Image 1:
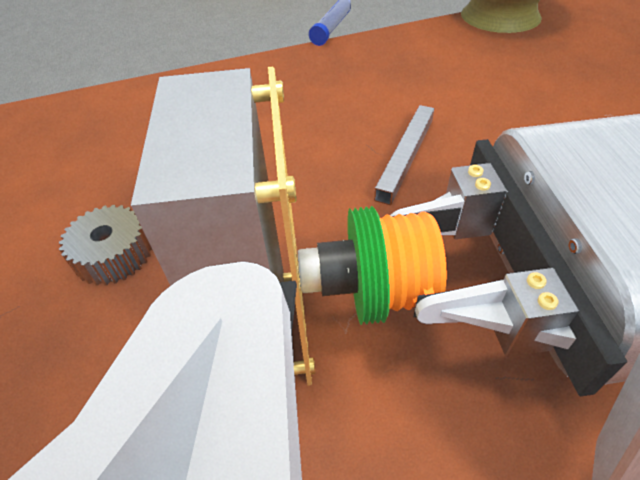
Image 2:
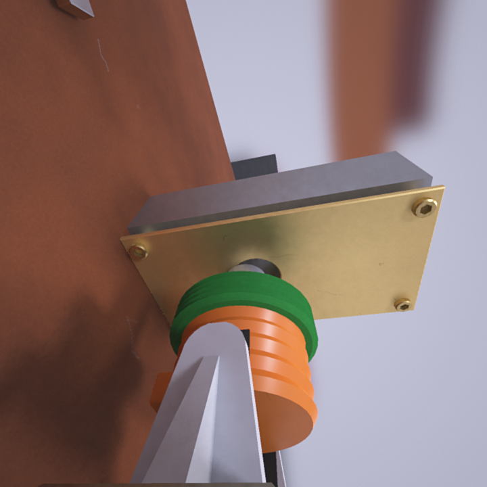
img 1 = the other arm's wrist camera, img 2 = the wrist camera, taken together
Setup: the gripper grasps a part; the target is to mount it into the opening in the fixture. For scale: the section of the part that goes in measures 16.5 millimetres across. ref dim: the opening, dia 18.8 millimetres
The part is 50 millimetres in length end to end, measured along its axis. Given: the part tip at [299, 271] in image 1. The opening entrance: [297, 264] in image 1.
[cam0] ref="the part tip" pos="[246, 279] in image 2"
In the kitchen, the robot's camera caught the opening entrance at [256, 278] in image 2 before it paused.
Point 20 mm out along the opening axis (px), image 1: [351, 258]
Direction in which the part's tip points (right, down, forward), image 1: [-1.00, 0.09, -0.02]
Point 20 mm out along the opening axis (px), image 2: [256, 320]
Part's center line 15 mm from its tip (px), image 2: [244, 309]
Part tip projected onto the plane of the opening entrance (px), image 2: [246, 279]
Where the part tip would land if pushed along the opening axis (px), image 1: [298, 271]

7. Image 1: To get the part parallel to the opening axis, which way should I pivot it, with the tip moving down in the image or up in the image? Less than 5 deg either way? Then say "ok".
ok

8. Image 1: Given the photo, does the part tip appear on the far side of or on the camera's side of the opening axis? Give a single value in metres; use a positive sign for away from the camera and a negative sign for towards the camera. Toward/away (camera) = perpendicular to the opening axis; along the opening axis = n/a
0.0031

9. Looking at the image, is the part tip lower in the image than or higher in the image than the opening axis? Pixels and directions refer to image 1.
Lower

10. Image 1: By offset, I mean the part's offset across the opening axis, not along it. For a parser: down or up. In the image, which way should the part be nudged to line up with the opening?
up

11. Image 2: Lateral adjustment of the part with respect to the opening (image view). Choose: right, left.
Right
